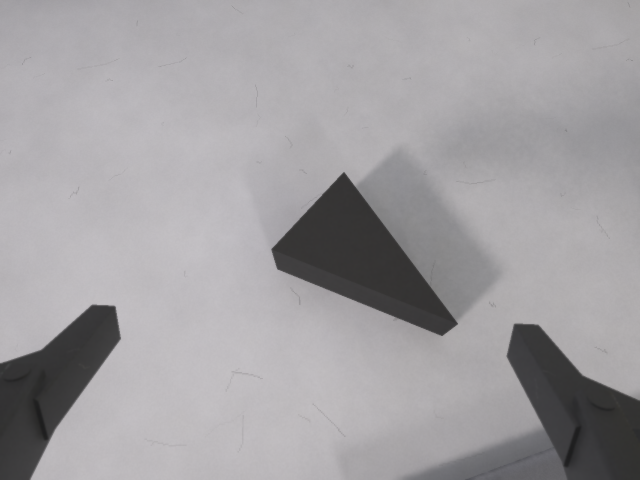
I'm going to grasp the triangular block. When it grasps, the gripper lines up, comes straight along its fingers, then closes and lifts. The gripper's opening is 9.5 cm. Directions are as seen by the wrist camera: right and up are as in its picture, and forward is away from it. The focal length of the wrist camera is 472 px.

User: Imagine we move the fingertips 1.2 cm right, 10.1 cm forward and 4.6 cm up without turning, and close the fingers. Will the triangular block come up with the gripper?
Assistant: No.
